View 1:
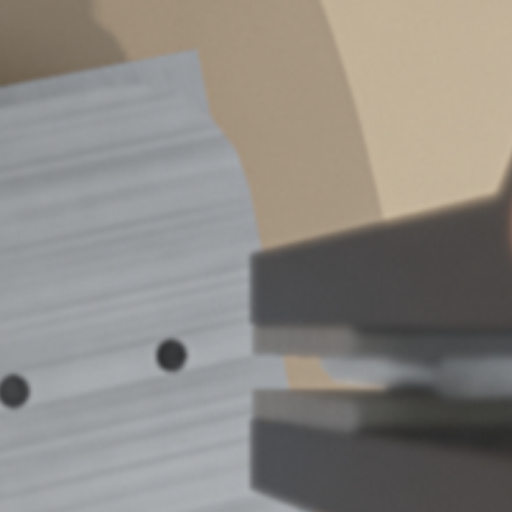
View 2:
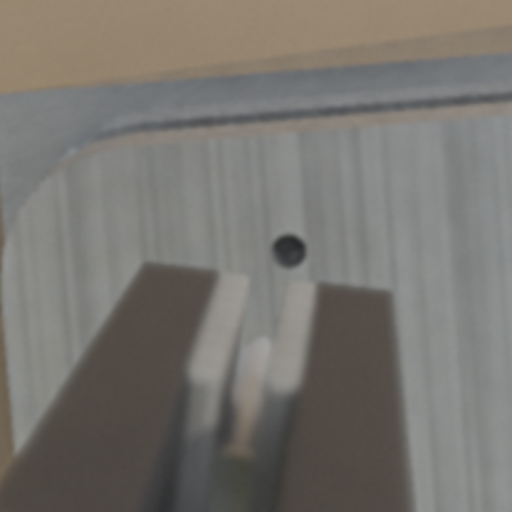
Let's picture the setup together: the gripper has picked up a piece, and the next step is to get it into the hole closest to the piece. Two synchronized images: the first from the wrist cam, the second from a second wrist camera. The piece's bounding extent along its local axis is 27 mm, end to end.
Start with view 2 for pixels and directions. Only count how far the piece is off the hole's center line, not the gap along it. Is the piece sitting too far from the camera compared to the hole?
No
